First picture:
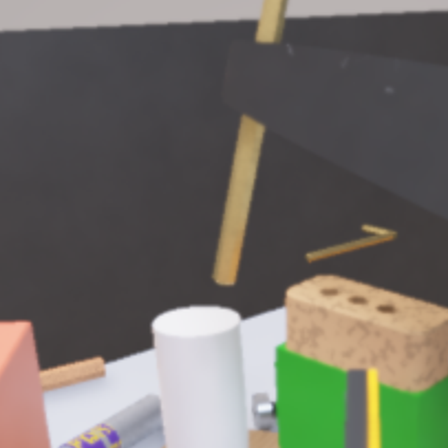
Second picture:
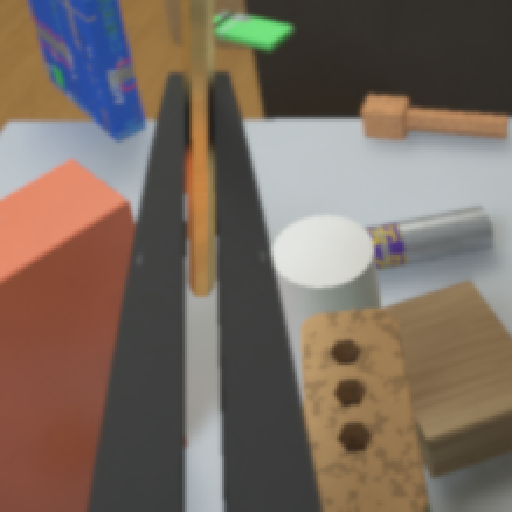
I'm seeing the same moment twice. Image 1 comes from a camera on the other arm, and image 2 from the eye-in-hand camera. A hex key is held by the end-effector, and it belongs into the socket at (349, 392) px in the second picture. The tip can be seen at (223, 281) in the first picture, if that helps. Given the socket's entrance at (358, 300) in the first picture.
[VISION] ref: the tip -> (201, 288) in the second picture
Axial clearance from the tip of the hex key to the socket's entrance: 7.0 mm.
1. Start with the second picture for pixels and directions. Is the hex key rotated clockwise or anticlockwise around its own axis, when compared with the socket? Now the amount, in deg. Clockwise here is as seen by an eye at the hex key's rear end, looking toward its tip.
anticlockwise, 3°
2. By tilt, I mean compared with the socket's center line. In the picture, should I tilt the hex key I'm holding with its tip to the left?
No
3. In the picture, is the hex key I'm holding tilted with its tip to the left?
Yes
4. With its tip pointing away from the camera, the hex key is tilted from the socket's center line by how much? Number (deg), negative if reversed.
+7
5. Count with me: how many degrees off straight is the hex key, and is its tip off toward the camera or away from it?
7 degrees, away from the camera.
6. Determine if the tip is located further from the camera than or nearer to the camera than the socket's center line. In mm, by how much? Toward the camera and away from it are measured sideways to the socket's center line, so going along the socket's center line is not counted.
further, 24.0 mm
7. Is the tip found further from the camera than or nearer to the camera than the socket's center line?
further
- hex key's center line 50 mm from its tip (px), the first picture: (264, 62)
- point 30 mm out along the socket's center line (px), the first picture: (365, 180)
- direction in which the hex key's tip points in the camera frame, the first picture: [-0.23, 0.90, 0.37]
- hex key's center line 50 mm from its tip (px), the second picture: (199, 105)
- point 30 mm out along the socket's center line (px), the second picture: (333, 275)
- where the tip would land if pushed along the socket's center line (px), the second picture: (207, 312)
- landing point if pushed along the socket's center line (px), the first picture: (223, 309)
